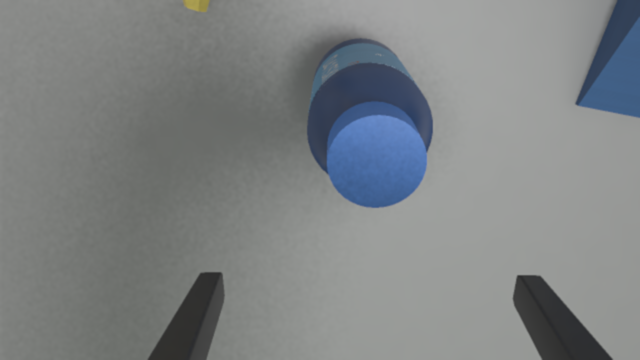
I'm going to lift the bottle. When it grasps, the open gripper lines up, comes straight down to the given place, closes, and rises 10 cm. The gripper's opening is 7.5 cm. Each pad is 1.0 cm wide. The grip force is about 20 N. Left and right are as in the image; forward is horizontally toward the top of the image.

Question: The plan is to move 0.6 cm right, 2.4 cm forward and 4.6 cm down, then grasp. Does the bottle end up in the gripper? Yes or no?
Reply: Yes
